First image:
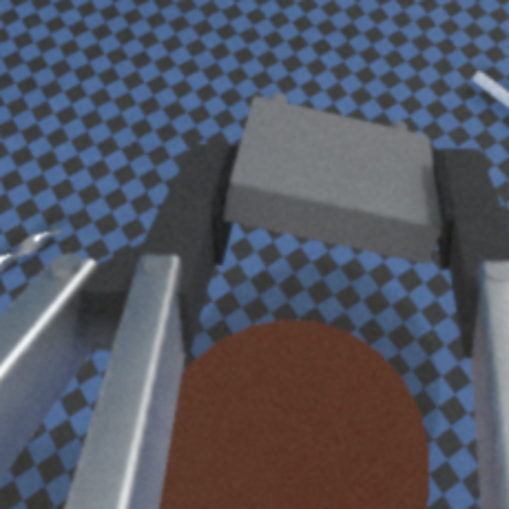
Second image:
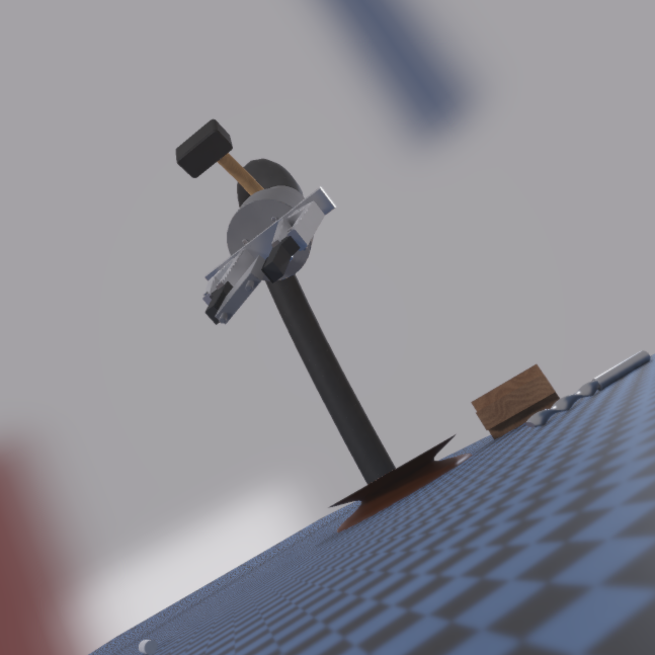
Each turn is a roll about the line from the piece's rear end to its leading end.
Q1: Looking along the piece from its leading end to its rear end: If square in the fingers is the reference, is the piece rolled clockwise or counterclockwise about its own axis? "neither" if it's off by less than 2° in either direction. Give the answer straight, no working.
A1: counterclockwise

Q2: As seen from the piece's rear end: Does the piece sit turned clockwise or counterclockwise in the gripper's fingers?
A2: clockwise

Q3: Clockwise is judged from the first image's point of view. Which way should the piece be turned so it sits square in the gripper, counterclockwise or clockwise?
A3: counterclockwise
